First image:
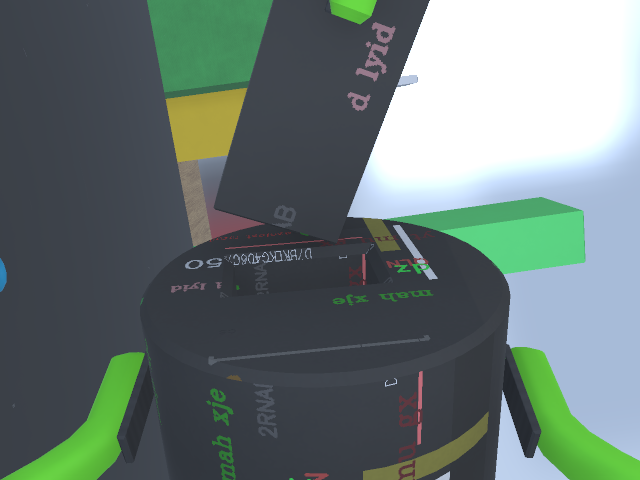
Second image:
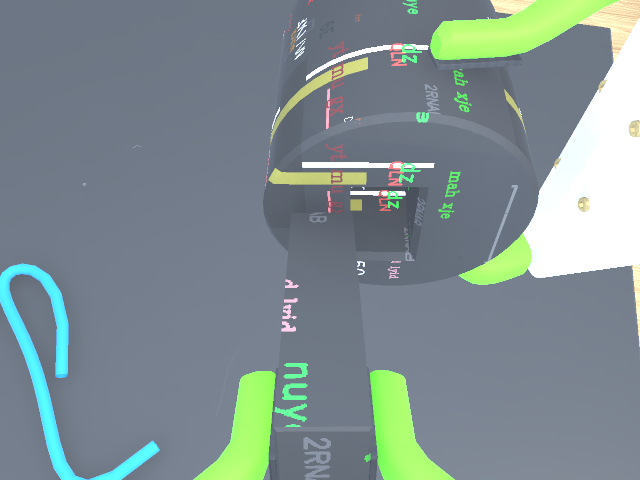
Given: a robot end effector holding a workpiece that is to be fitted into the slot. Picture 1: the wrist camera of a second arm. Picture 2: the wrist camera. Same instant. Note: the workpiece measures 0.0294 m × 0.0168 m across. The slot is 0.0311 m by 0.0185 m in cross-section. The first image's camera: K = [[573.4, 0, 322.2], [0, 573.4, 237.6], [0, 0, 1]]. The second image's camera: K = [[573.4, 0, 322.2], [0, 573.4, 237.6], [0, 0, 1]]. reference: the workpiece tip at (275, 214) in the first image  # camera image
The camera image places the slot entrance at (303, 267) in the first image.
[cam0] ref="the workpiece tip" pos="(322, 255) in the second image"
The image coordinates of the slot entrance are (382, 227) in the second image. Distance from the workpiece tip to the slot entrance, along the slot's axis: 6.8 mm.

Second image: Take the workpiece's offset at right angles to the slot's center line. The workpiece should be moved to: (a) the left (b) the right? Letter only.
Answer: b
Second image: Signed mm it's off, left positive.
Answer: 17.3 mm
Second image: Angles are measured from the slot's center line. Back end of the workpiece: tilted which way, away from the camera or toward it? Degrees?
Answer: Toward the camera, 21°
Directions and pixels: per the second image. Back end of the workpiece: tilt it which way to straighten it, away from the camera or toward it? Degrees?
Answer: Away from the camera, 21°
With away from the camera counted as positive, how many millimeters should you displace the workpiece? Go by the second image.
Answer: -4.8 mm
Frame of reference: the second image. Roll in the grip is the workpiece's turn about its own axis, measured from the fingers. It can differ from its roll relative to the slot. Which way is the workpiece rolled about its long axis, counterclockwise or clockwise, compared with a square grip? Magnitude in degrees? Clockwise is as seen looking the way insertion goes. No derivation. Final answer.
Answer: 0 degrees
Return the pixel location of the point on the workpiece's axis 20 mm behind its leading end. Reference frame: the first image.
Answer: (301, 137)
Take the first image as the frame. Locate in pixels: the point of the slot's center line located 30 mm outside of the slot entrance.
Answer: (295, 130)
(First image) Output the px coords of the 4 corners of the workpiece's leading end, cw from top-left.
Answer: (220, 187), (327, 219), (333, 243), (215, 209)
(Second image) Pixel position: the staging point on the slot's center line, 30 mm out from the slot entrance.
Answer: (385, 320)
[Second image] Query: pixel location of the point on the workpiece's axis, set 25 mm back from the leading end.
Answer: (322, 311)
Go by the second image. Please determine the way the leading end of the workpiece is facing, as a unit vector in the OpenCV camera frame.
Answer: [0.00, -0.54, 0.84]
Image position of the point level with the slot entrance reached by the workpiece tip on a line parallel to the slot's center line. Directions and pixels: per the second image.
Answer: (322, 236)
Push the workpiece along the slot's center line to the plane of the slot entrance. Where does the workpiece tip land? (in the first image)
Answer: (277, 240)
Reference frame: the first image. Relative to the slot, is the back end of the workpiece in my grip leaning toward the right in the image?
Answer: Yes
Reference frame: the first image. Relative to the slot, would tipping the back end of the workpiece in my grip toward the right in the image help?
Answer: No
